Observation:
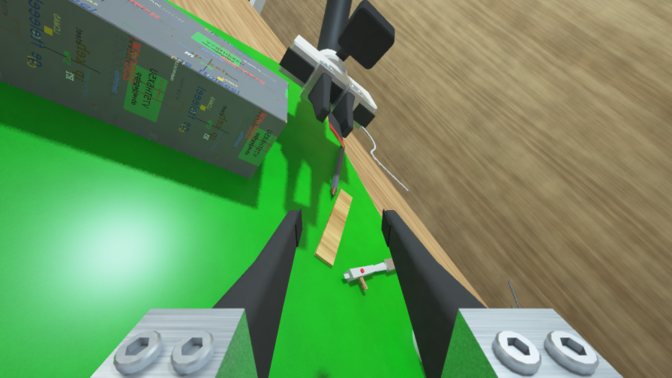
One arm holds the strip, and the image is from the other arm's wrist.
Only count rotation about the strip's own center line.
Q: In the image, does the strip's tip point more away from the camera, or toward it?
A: Toward

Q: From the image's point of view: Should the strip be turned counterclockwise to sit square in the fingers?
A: Yes

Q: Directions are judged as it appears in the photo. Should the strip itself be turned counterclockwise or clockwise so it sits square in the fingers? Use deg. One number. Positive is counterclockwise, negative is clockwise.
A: 20.0

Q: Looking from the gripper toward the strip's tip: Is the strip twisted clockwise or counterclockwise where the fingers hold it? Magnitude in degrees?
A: Counterclockwise, 20.0 degrees

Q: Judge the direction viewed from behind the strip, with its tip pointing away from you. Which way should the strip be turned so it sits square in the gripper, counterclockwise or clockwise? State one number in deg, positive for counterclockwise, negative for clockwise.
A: -20.0
